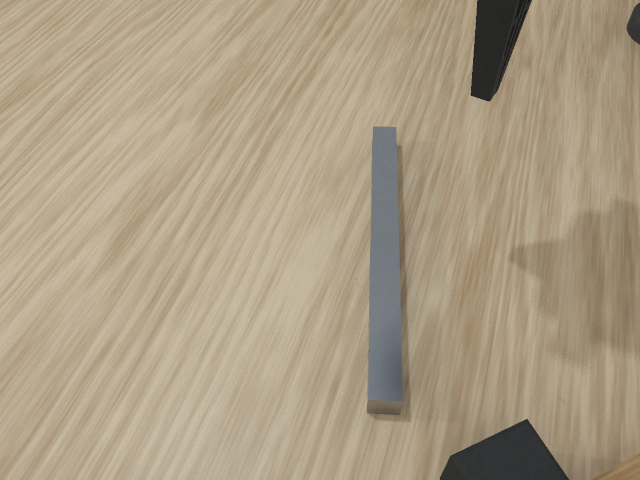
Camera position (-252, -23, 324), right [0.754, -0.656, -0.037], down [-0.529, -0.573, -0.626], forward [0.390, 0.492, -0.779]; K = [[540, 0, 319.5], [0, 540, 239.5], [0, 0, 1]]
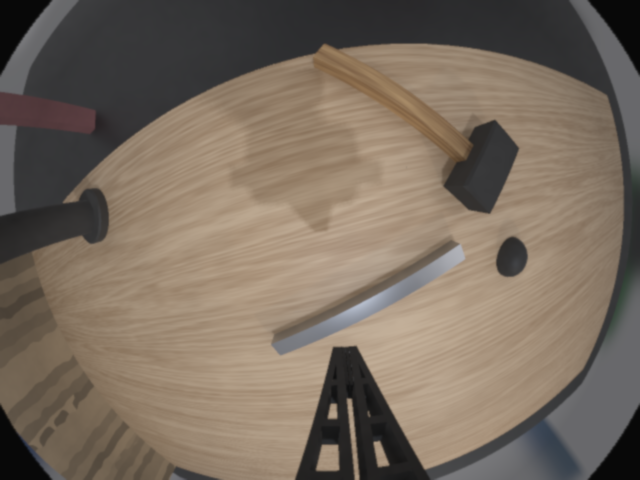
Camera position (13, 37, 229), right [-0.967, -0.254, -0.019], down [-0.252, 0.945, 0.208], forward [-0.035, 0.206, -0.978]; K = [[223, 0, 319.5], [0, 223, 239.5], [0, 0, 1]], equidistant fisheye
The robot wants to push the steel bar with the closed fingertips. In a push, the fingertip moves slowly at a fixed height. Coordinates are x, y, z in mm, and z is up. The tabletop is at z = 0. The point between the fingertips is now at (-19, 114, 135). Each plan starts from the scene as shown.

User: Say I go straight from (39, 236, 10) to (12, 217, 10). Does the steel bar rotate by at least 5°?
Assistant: No

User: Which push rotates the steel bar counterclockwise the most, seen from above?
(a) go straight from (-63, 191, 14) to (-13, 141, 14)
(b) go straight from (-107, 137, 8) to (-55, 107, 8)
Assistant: (b)
